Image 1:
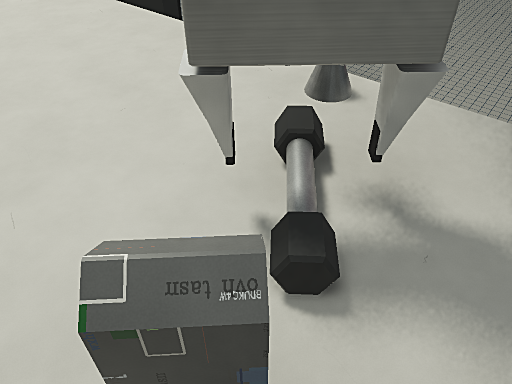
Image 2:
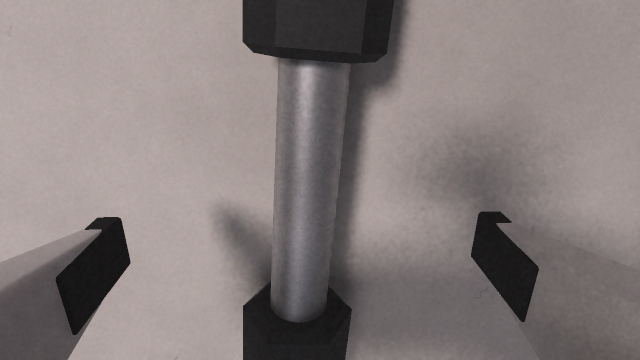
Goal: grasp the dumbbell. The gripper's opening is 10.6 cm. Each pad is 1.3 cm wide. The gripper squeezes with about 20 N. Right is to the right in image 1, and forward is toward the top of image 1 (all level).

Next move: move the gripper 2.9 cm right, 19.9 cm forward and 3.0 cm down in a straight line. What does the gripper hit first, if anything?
Nothing
